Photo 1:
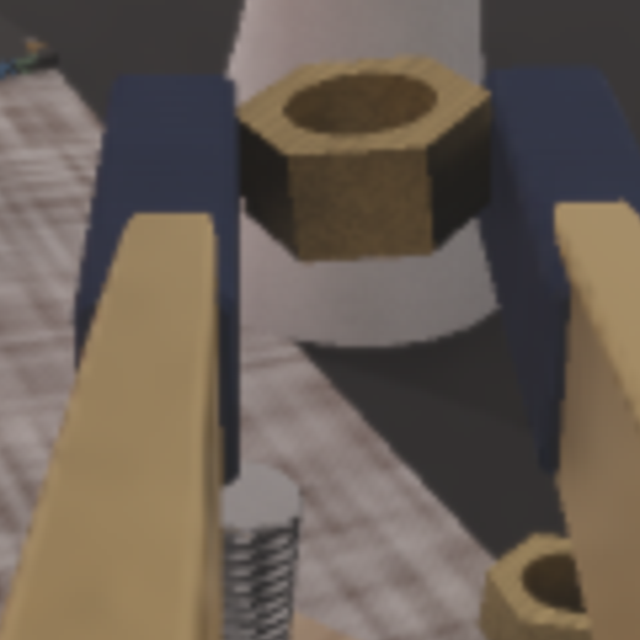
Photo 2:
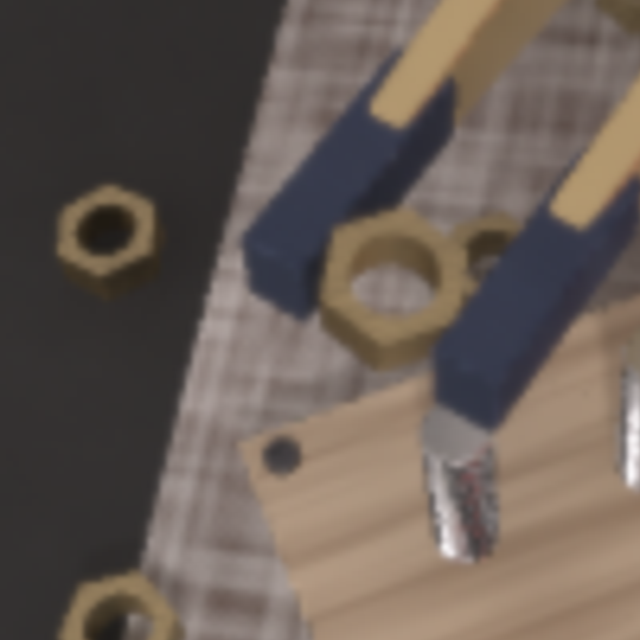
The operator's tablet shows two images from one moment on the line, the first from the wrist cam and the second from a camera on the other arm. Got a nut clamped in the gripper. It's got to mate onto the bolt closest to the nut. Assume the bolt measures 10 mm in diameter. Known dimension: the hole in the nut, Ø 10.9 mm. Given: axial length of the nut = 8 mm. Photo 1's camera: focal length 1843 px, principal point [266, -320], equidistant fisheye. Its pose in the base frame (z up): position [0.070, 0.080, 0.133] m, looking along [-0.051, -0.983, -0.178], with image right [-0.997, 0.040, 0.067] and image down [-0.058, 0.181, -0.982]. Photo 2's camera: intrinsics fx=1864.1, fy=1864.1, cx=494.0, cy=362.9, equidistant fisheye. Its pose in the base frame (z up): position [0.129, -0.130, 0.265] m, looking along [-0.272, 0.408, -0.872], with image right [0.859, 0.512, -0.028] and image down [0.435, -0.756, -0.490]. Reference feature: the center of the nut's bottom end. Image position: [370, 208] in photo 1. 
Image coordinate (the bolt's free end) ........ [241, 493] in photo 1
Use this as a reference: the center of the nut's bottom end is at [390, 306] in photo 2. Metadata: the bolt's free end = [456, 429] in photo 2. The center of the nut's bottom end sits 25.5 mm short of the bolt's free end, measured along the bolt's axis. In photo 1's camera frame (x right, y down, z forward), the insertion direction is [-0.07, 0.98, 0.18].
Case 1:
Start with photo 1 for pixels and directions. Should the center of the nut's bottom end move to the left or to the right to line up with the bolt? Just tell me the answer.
left
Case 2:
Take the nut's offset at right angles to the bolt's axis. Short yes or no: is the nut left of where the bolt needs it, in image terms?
No
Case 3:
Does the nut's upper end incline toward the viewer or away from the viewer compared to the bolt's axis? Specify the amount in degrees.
1° toward
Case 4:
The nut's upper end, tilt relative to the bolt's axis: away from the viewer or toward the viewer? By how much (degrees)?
1° toward
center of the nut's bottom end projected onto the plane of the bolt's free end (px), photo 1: [341, 493]
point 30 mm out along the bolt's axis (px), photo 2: [444, 312]
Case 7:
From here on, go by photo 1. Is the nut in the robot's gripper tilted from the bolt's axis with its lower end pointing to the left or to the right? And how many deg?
10° right
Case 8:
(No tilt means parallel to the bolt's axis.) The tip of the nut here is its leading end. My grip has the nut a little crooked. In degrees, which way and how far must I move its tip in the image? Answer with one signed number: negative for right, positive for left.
10°
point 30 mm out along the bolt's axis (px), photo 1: [267, 151]
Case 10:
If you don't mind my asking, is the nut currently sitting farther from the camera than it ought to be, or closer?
farther
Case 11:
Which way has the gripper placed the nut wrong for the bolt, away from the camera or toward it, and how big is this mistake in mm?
Away from the camera, 1 mm.
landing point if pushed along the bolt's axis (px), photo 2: [405, 405]
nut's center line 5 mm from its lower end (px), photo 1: [364, 147]
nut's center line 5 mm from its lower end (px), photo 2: [393, 287]
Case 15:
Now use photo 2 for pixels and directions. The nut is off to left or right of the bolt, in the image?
Left
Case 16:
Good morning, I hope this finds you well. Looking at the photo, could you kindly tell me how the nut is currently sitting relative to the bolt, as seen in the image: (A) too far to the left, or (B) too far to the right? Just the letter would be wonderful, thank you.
A
